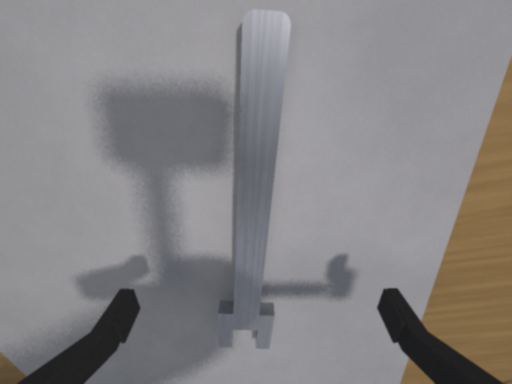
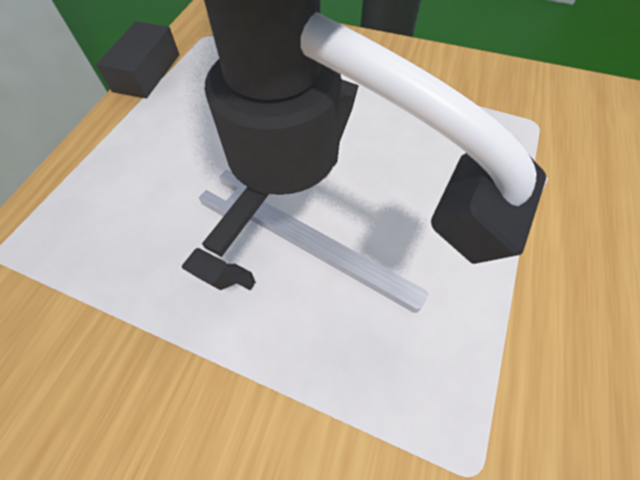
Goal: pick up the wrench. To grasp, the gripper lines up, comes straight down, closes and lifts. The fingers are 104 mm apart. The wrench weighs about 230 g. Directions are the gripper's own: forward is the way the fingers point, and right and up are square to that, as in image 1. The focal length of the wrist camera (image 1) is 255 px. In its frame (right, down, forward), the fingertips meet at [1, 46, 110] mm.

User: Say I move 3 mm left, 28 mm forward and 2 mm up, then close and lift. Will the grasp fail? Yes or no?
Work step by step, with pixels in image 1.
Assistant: Open fingertips: [152, 250] and [352, 249]
Their height above the table: 5 mm
Way in: clear.
The fingers overlap it by 4 mm from their tips.
Width at the pads: 15 mm
Once gripped, the pads press on it head-on.
Weight: about 230 g
Center of mass: [250, 248], 1 mm horizontally from the middle of where it's gripped
The pads can hold that.
Answer: No

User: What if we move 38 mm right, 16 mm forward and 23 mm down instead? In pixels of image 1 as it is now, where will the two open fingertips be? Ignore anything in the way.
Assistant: [231, 301] and [428, 300]

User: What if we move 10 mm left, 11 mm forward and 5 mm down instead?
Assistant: [129, 285] and [346, 284]

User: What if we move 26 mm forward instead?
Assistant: [158, 255] and [358, 255]
